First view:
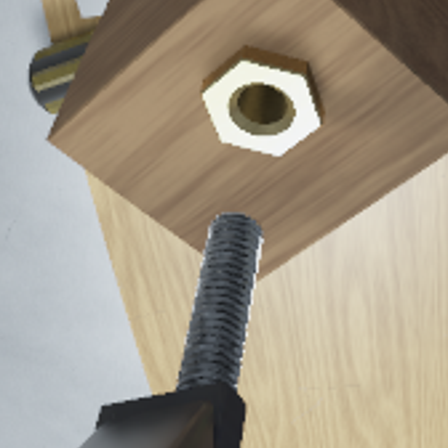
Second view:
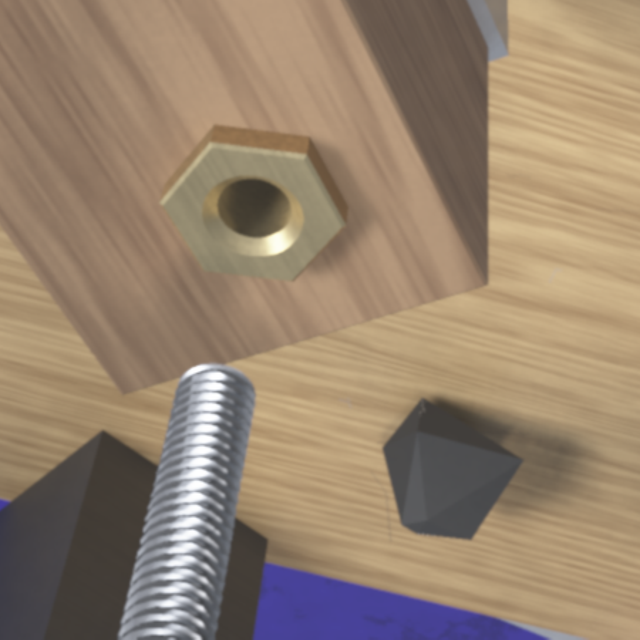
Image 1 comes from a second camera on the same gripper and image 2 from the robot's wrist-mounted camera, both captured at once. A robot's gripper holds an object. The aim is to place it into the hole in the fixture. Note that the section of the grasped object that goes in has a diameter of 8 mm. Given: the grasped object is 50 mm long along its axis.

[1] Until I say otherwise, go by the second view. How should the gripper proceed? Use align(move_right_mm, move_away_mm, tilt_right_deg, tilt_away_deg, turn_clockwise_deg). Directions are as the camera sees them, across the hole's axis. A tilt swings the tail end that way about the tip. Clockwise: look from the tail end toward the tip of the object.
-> align(0.0, 0.0, 0, 0, 0)
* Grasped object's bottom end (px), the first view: (236, 229)
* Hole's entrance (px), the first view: (261, 110)
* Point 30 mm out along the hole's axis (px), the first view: (235, 236)
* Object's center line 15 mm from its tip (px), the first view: (222, 305)
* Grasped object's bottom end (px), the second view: (217, 390)
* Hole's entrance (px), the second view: (252, 216)
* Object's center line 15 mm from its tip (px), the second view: (193, 505)
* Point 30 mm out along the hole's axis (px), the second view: (215, 399)
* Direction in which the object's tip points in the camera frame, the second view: [0.00, -0.59, 0.80]
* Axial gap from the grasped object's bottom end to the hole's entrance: 28.6 mm
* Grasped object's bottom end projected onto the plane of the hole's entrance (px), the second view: (252, 216)
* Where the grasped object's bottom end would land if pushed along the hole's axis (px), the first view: (261, 110)
